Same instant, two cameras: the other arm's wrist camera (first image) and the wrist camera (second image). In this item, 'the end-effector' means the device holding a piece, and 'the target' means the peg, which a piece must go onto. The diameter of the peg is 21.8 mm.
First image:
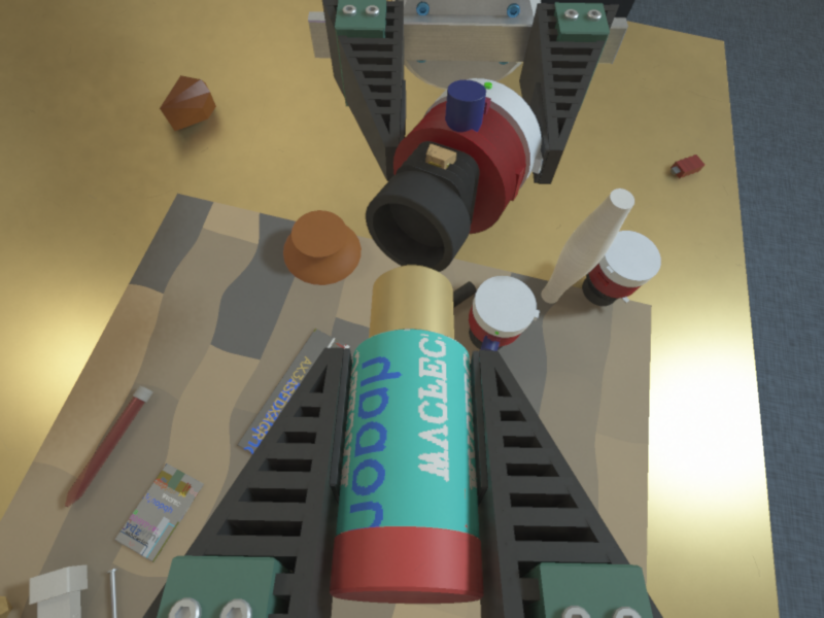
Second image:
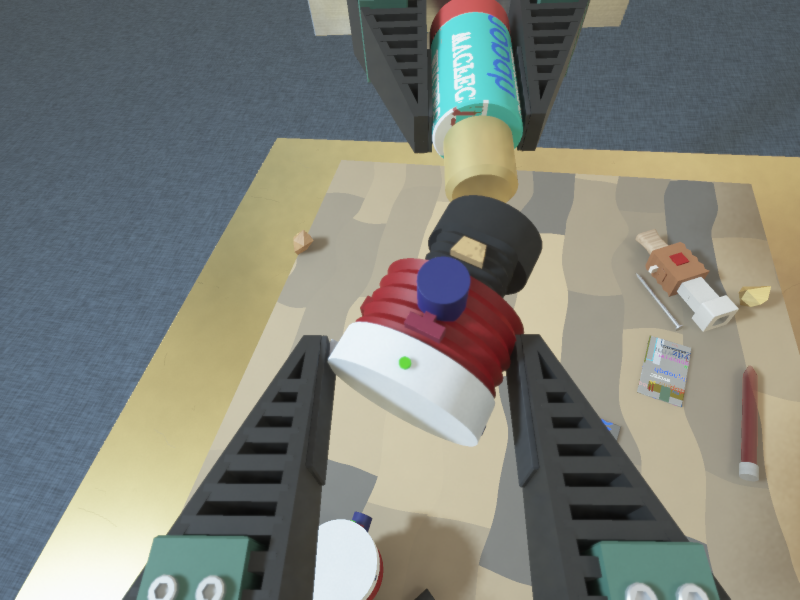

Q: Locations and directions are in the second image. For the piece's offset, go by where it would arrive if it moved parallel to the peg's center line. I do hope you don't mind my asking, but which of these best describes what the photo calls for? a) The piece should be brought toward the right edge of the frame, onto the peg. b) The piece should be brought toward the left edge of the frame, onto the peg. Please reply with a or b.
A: b
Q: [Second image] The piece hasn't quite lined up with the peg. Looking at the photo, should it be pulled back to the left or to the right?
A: It should be pulled back to the left.
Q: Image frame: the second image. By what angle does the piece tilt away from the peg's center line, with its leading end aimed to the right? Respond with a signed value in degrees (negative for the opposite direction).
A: 27
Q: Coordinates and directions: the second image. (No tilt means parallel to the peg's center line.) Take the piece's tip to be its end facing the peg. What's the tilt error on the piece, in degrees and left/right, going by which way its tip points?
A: 27° right
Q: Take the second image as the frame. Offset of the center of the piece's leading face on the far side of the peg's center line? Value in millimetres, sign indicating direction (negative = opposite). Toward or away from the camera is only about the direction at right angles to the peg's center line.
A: -3
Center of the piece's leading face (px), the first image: (407, 237)
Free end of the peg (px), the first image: (412, 285)
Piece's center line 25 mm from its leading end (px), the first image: (446, 186)
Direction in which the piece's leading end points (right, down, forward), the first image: [-0.48, 0.71, -0.52]
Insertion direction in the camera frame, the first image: [-0.02, 0.82, -0.57]
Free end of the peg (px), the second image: (481, 194)
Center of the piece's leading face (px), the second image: (492, 231)
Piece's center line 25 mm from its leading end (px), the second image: (453, 303)
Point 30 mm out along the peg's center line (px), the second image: (488, 282)
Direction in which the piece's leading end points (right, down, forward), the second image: [0.47, -0.81, 0.35]
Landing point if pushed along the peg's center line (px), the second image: (488, 187)
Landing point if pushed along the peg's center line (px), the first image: (406, 279)
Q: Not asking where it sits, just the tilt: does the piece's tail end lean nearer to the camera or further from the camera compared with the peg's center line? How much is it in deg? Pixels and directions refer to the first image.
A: 1° further
